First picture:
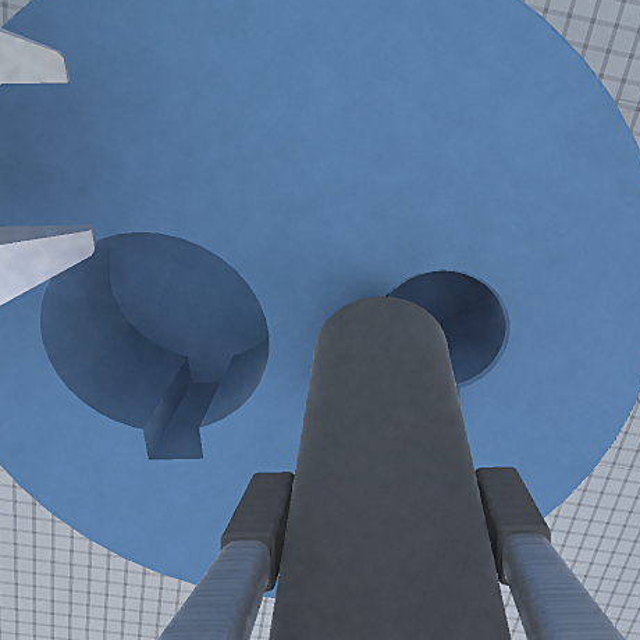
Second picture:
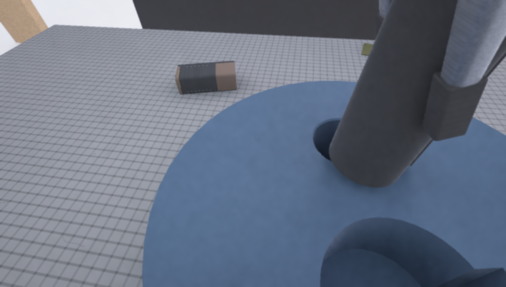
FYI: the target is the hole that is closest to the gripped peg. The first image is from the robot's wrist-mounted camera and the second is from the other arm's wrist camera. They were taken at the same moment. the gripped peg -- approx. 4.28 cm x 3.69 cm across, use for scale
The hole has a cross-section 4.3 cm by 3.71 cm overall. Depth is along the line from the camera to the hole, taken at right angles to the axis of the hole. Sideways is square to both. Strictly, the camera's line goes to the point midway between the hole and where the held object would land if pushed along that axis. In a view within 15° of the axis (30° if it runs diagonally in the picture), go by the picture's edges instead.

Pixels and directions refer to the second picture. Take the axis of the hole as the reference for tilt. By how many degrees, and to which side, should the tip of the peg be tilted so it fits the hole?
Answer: 4° to the right
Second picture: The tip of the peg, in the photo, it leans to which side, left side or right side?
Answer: left
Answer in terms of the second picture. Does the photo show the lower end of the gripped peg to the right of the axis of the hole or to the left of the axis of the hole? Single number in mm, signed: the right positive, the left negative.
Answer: 12.5
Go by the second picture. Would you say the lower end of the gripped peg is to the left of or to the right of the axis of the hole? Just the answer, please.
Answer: right
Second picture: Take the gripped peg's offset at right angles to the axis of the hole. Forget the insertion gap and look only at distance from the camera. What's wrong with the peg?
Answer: Too close to the camera.
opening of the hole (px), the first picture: (441, 332)
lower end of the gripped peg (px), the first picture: (381, 353)
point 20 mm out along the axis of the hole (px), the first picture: (450, 373)
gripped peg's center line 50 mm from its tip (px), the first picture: (386, 516)
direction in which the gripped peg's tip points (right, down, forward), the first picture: [-0.03, -0.40, 0.92]
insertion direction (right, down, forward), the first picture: [-0.02, -0.31, 0.95]
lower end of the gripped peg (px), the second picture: (363, 158)
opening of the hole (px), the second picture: (345, 140)
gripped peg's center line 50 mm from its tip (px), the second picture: (415, 73)
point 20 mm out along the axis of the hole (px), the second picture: (354, 113)
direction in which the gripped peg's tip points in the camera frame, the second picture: [-0.07, 0.68, 0.73]
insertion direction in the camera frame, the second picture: [0.02, 0.67, 0.74]
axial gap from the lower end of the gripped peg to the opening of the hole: 3.8 mm
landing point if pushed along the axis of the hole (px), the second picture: (361, 162)
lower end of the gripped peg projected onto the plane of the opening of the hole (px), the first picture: (381, 346)
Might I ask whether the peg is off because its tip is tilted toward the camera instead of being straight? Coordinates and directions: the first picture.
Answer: Yes
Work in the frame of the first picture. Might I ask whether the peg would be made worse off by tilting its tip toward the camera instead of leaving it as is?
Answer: Yes
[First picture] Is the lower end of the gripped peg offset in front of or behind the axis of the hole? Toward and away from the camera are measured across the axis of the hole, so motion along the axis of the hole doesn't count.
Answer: behind
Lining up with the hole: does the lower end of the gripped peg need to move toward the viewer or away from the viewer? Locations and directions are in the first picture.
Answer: toward
